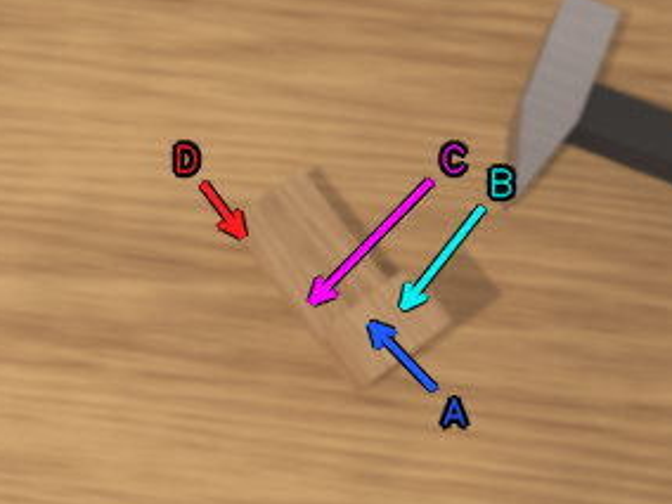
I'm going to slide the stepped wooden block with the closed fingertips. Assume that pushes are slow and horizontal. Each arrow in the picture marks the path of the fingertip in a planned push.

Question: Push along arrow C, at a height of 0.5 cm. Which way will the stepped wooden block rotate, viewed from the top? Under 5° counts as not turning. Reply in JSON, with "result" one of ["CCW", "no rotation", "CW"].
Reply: {"result": "CCW"}
